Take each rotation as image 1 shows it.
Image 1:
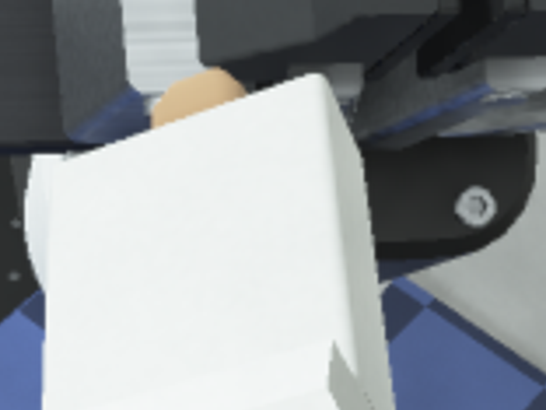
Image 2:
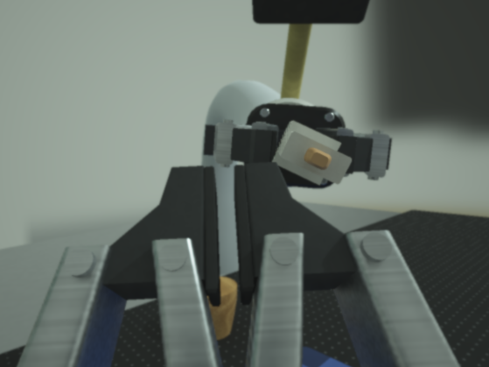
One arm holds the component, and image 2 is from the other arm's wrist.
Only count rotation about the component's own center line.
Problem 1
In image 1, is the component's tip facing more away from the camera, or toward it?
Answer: away
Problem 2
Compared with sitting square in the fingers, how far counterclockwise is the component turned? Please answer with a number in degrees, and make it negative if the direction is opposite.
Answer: +21
